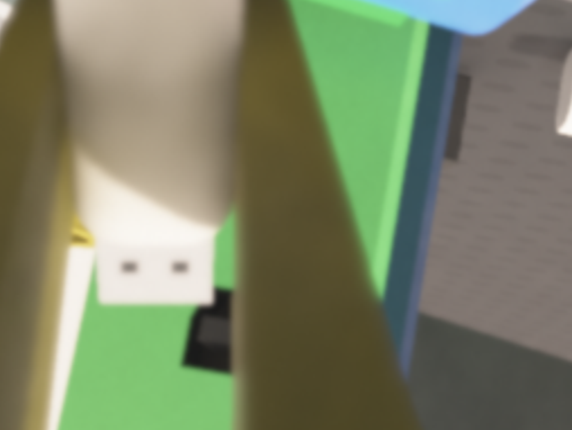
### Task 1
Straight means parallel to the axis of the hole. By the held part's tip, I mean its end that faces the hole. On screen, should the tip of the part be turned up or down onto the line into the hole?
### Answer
up
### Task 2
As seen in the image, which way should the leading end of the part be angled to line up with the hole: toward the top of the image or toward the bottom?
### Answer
top
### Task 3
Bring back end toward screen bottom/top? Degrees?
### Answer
Toward screen bottom, 19°
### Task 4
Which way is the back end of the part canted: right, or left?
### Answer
It's canted right.
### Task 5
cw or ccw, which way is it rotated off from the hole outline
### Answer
ccw
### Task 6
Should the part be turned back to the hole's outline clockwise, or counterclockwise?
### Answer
clockwise
